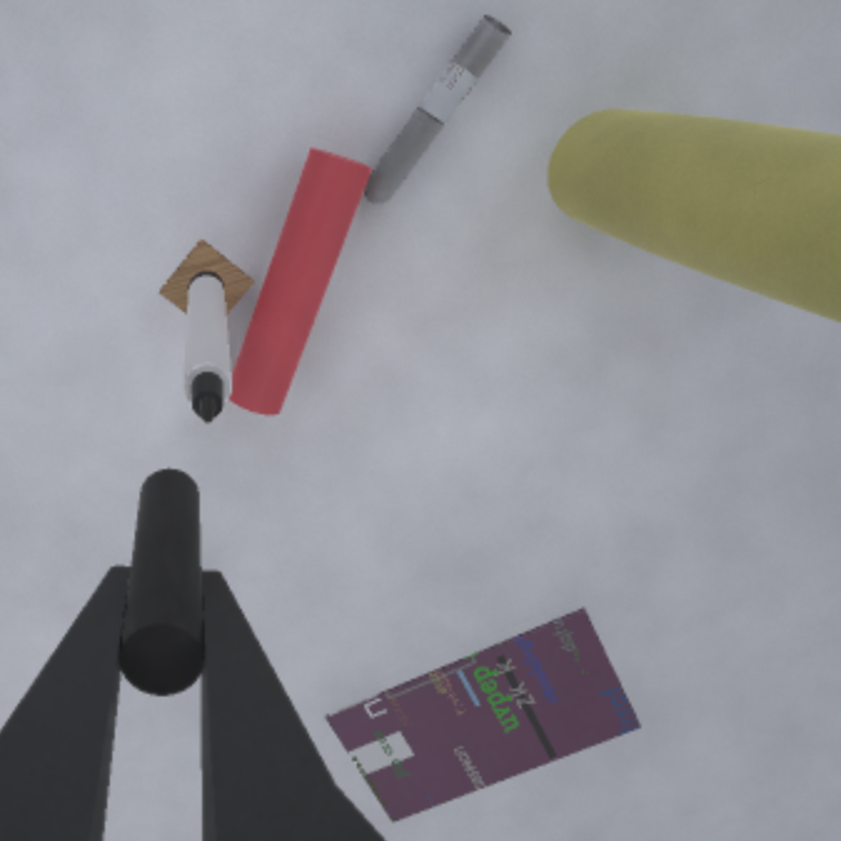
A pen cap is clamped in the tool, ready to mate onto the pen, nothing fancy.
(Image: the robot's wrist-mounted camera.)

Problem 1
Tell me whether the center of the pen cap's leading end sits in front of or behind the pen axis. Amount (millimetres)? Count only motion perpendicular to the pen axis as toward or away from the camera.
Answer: behind, 13.3 mm
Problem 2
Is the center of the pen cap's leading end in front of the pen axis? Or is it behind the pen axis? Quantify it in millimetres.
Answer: behind, 13.3 mm
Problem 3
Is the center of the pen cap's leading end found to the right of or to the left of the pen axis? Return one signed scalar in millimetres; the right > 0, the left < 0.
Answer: -6.8
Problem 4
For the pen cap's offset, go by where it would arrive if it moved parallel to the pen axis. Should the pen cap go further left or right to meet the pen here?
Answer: right
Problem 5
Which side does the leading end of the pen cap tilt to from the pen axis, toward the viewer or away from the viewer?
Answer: away
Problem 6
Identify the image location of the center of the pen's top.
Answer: (207, 418)
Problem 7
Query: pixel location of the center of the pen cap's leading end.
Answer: (169, 495)
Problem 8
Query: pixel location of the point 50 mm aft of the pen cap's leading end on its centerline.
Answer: (162, 652)
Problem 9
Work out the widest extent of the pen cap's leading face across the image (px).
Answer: 59 px
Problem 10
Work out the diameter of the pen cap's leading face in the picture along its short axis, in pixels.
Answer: 54 px
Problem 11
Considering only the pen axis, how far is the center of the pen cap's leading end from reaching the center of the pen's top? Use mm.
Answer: 7.3 mm
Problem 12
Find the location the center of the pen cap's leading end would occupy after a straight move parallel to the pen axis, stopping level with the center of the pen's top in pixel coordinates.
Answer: (171, 477)
